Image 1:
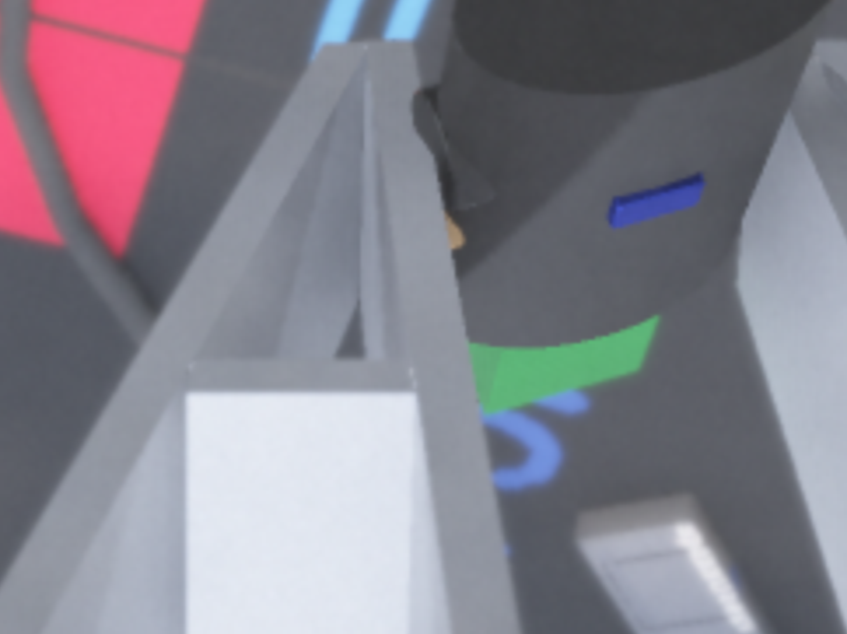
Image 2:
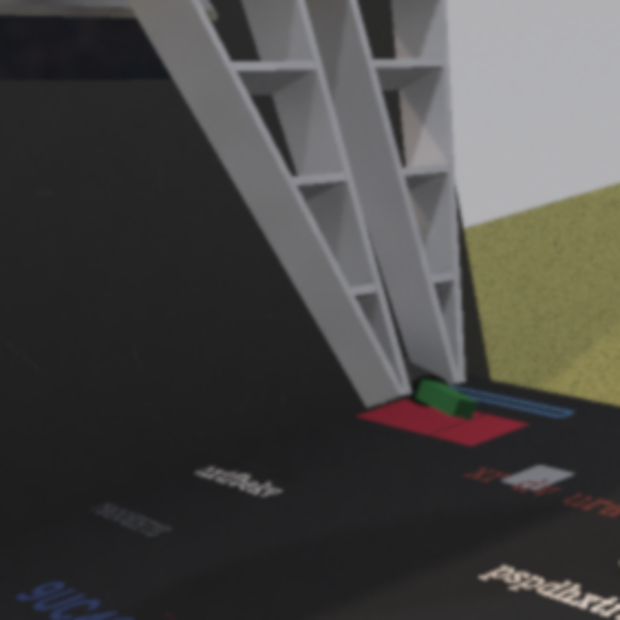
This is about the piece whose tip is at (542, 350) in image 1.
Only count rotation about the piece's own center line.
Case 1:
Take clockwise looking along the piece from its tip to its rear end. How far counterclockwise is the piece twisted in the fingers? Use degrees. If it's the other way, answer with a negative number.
-17
